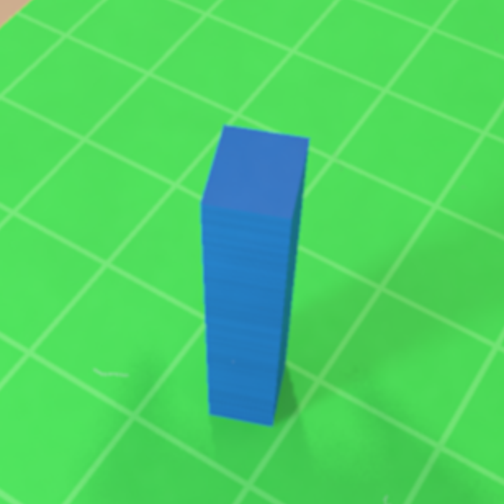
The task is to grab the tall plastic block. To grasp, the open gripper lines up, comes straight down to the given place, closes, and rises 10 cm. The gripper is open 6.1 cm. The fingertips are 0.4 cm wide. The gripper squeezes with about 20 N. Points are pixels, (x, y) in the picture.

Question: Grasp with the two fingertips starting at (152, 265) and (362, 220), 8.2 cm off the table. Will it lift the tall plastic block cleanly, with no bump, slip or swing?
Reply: Yes
